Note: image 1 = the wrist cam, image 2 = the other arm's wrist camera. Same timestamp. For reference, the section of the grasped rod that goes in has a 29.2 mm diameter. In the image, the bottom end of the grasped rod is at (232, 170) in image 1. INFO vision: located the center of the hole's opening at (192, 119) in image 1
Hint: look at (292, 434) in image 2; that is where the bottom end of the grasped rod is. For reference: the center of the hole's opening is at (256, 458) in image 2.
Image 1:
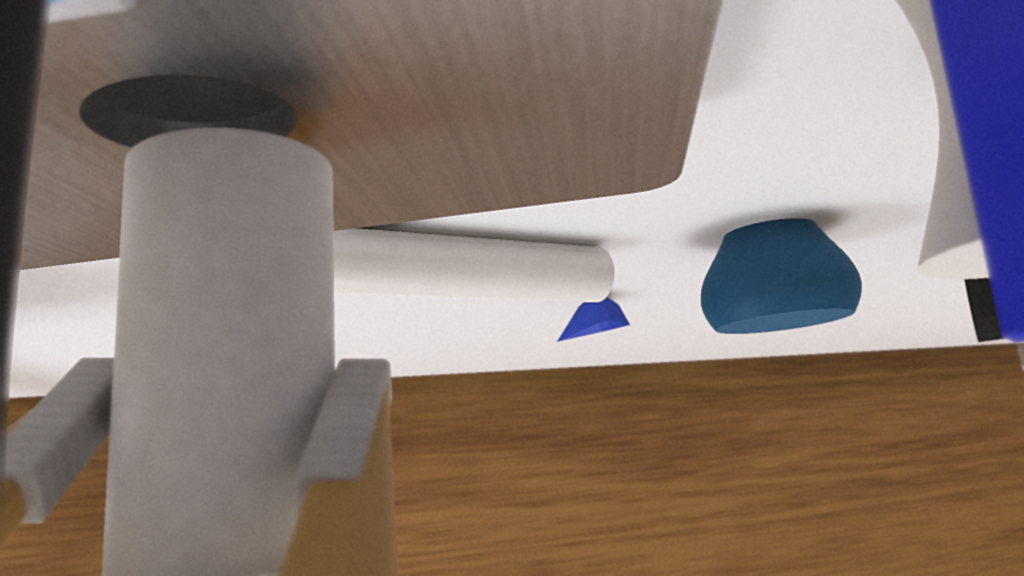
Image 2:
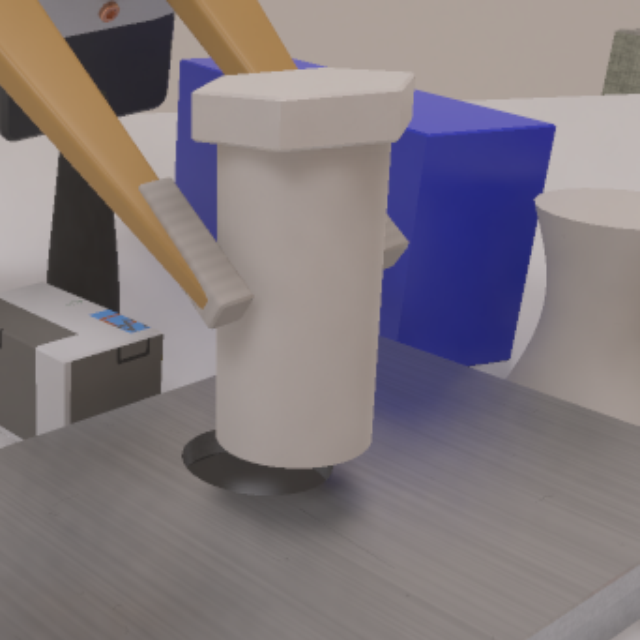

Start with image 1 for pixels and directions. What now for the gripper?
Swing the grasped rod's tail end 2.7 deg right and 2.8 deg to the far side, pivoting on its leading end. Move the grasped rod 5.4 mm left and 3.7 mm to the near side. Then guide it straight in.
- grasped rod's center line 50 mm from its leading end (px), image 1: (224, 520)
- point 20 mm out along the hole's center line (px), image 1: (195, 254)
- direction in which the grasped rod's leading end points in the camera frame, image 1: [-0.06, -0.96, 0.27]
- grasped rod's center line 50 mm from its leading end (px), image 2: (301, 171)
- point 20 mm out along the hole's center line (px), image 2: (265, 364)
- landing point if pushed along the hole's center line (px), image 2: (289, 464)
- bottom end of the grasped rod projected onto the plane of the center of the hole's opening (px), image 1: (230, 130)
